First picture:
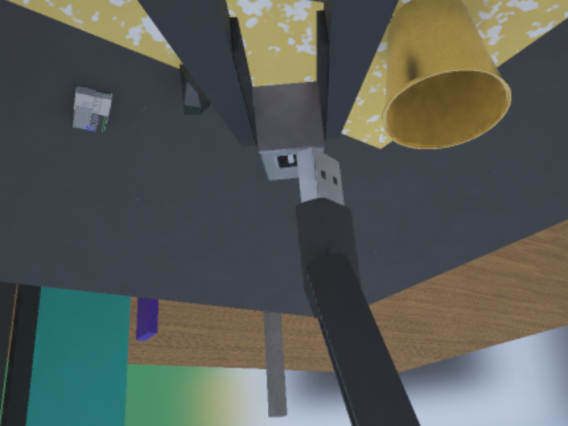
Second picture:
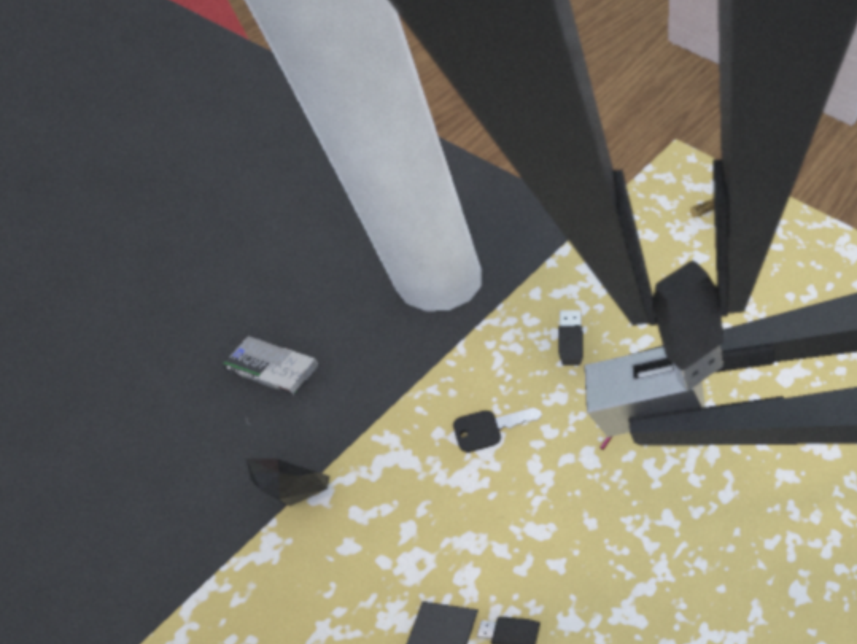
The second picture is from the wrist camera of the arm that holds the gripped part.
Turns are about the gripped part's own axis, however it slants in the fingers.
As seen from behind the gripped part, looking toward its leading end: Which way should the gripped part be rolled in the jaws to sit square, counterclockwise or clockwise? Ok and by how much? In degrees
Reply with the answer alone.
clockwise, 31 deg

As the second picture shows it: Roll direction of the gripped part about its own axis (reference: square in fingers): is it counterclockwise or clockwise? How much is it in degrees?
counterclockwise, 31 deg

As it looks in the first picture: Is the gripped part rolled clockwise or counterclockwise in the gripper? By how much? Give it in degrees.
counterclockwise, 31 deg
